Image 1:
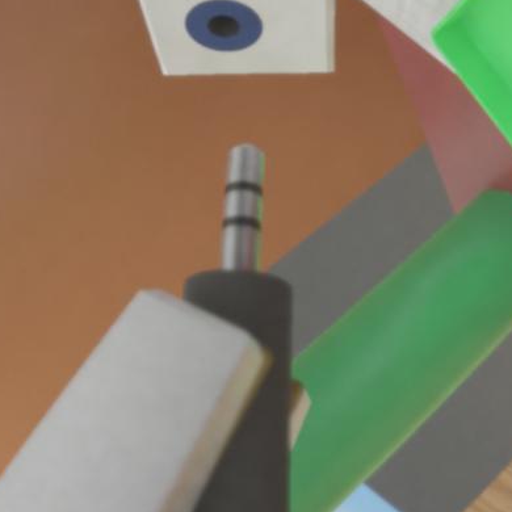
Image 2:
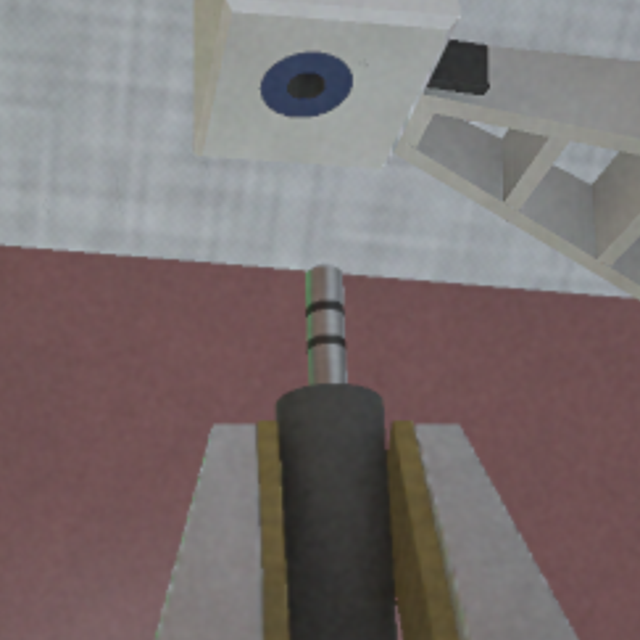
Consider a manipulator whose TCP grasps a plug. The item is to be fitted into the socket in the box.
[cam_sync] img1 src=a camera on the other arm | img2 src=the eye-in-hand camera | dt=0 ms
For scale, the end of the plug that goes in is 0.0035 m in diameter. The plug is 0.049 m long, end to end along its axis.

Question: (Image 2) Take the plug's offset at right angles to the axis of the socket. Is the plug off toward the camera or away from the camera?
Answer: away from the camera
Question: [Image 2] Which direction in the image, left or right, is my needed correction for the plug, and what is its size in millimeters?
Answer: Left, 0.7 mm
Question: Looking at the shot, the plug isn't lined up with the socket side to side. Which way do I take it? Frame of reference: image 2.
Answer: Left
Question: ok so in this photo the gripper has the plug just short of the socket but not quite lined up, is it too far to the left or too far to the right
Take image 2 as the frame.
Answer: too far to the right
